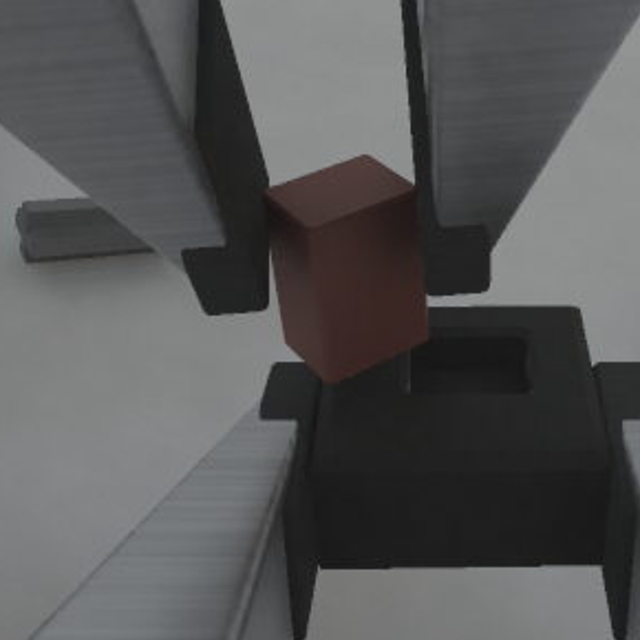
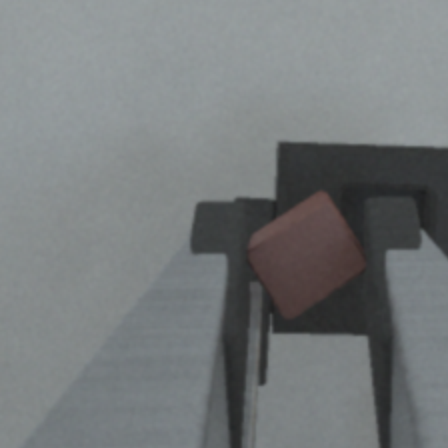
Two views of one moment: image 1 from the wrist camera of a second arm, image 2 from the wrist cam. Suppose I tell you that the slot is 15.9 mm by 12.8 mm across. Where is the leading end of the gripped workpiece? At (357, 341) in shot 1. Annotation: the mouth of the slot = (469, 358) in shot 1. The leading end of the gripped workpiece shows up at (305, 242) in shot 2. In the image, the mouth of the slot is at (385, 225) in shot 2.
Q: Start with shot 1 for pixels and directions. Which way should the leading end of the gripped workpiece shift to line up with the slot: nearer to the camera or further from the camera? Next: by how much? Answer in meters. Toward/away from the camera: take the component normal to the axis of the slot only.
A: 0.0024 m further
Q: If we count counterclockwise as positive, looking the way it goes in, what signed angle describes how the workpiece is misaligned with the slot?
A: 35.1°
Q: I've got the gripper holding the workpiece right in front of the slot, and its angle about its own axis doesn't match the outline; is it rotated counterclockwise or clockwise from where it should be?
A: It's rotated 35.1° counterclockwise from where it should be.
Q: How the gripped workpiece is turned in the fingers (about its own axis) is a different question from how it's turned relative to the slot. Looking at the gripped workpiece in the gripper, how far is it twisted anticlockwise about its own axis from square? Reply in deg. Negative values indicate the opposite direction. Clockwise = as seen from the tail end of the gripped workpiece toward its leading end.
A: 31.8
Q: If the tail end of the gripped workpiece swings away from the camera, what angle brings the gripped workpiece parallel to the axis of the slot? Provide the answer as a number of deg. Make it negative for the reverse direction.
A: 1.0
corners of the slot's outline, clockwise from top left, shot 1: (409, 331), (526, 330), (533, 388), (408, 389)
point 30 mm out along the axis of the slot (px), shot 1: (471, 152)
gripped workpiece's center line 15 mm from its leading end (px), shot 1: (345, 240)
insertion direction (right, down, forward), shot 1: [0.00, 0.83, 0.56]
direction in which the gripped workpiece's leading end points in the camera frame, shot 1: [0.04, 0.82, 0.57]
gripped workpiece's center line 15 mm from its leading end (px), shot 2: (306, 254)
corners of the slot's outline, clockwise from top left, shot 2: (342, 187), (431, 190), (429, 263), (339, 260)
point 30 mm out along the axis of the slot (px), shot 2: (413, 244)
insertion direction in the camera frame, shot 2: [-0.06, 0.01, 1.00]
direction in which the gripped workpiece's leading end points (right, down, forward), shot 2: [-0.02, 0.00, 1.00]
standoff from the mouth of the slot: 0.0051 m
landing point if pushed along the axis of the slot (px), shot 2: (303, 239)
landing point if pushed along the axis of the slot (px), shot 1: (359, 373)
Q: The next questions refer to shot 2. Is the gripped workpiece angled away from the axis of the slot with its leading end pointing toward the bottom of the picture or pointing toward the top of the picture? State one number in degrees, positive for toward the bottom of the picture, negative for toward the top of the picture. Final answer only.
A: -1.0
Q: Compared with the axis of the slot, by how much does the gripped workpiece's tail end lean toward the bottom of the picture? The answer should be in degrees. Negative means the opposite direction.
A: 1.0
